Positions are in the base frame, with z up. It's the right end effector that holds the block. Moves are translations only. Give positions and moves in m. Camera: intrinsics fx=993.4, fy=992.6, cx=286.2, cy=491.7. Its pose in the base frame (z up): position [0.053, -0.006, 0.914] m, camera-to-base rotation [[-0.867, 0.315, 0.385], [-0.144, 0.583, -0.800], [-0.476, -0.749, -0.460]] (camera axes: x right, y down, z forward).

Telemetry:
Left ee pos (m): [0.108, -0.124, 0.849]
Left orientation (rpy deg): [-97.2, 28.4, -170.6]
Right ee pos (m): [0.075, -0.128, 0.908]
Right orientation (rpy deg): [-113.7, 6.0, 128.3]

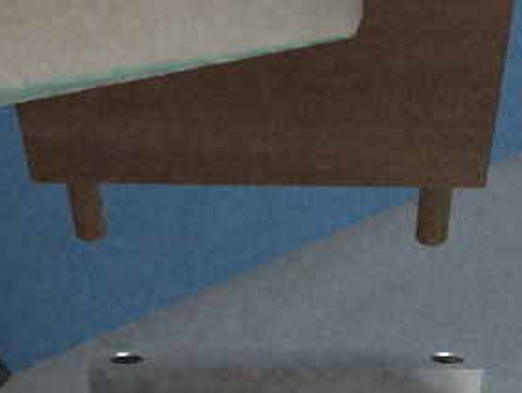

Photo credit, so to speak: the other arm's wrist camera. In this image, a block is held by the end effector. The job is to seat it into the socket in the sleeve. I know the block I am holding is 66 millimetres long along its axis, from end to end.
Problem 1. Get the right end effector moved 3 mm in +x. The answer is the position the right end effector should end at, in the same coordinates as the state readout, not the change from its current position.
[0.078, -0.128, 0.908]

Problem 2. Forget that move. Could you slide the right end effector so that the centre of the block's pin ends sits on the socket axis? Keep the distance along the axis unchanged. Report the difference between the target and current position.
[-0.003, -0.001, -0.002]
